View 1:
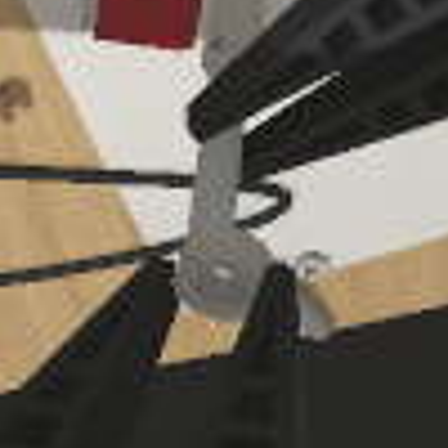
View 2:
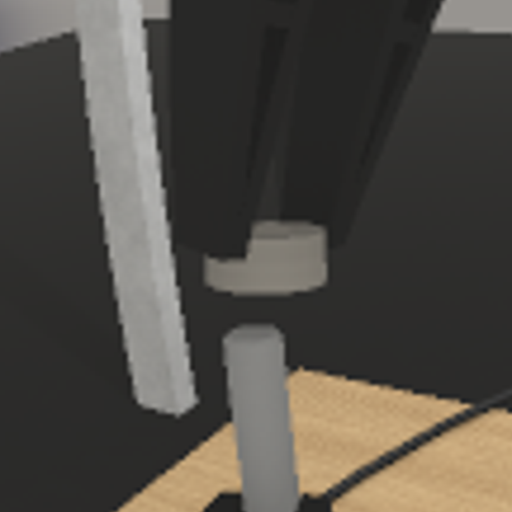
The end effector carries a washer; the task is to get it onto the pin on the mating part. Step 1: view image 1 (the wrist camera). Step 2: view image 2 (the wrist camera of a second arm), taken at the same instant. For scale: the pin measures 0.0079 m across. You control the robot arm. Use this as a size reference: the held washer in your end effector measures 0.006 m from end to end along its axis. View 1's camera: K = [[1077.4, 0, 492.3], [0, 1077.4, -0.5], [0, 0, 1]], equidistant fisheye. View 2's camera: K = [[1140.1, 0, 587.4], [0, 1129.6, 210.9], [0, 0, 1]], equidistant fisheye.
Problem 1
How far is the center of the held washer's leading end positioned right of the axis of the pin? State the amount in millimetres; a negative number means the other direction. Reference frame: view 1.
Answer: 3.1

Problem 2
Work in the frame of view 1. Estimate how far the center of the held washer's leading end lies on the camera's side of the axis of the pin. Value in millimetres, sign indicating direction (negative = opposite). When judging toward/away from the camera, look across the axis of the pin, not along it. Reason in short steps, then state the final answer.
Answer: View 1: leading end at [227, 258], pin at [208, 253]
View 2: leading end at [266, 282], pin at [252, 333]
Let g be the gap along the axis, d the offset away from view 1's camera, and s the offset to the right in view 1
s ≈ 3.1 mm
In view 1 it looks 0.5 mm out along the axis: 0.73 g + 0.68 d - 0.01 s = 0.5
In view 2 it looks 6.0 mm out along the axis: 0.96 g + 0.25 d - 0.16 s = 6.0
Solving: g = 9.1 mm, d = -9.0 mm
So: 9.0

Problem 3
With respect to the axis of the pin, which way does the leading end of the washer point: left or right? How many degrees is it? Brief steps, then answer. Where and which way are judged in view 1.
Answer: Leading end at [227, 258]
10 mm back along its center line: [217, 308]
If it were straight, that would be at [223, 308]
The difference has a component of 6.3 px left
At about 6.83 px/mm, that's 6.3 / 6.83 = 0.9 mm
Its back end leans asin(0.9 / 10) = 5° that way, so its leading end points right
So: 5° right
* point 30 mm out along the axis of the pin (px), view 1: [194, 401]
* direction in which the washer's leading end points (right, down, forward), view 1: [-0.02, -0.55, 0.84]
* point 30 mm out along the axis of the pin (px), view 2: [233, 106]
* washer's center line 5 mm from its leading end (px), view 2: [265, 242]
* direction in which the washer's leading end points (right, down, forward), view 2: [-0.03, 0.99, 0.13]
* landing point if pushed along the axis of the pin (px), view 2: [273, 353]
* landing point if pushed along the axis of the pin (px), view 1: [231, 216]
